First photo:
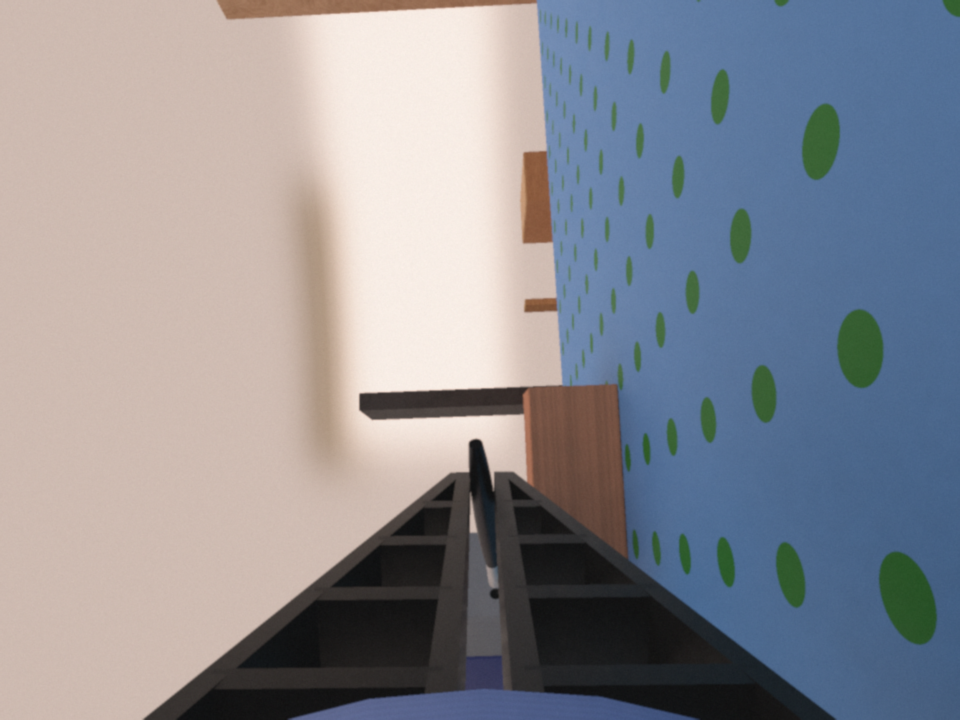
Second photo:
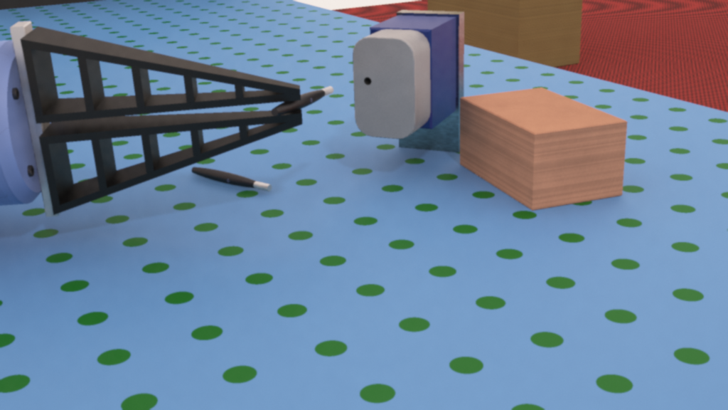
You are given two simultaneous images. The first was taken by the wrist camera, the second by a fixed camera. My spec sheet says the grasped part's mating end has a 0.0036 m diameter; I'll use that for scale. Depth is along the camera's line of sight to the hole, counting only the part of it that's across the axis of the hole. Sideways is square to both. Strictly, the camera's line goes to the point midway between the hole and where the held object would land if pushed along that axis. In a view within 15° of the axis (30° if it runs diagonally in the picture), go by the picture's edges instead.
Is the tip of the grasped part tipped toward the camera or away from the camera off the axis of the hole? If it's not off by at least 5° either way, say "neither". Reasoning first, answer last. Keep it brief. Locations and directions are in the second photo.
If it were straight, the grasped part would be seen about 29° from end-on
It's seen about 27° from end-on
Its tail end leans 29 - 27 = 2° toward the camera, so its tip points away from the camera
Answer: neither
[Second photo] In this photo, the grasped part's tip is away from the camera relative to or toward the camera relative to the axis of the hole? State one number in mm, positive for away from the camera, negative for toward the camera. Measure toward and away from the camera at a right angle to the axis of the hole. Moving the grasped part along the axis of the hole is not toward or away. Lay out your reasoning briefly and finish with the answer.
The second photo: tip at (330, 89), hole at (367, 81)
The first photo: tip at (495, 582), hole at (495, 593)
Let g be the gap along the axis, d the offset away from the second photo's camera, and s the offset downward in the second photo
s ≈ -4.8 mm
In the second photo it looks 17.8 mm out along the axis: 0.44 g + 0.9 d + 0.01 s = 17.8
In the first photo it looks 3.0 mm out along the axis: 0.54 g - 0.75 d + 0.39 s = 3.0
Solving: g = 21.8 mm, d = 9.2 mm
Answer: +9.2
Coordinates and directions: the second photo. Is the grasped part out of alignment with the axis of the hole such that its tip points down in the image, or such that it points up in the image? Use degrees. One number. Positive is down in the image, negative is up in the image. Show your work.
Tip at (330, 89)
50 mm back along its center line: (281, 109)
If it were straight, that would be at (281, 115)
The difference has a component of 5.3 px up in the image
At about 2.33 px/mm, that's 5.3 / 2.33 = 2.3 mm
Its tail end leans asin(2.3 / 50) = 3° that way, so its tip points down in the image
Answer: +3
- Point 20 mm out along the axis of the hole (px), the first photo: (493, 555)
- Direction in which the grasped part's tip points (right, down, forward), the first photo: [0.10, 0.80, 0.60]
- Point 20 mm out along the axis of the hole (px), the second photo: (351, 90)
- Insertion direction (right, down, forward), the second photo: [0.39, -0.33, 0.86]
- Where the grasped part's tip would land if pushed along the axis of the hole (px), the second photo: (348, 80)
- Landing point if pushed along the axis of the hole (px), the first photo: (497, 623)
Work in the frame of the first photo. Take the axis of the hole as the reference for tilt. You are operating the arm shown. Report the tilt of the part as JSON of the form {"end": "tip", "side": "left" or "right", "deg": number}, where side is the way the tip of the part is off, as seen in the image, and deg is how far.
{"end": "tip", "side": "right", "deg": 3}
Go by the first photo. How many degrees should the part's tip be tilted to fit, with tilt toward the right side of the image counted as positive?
-3°
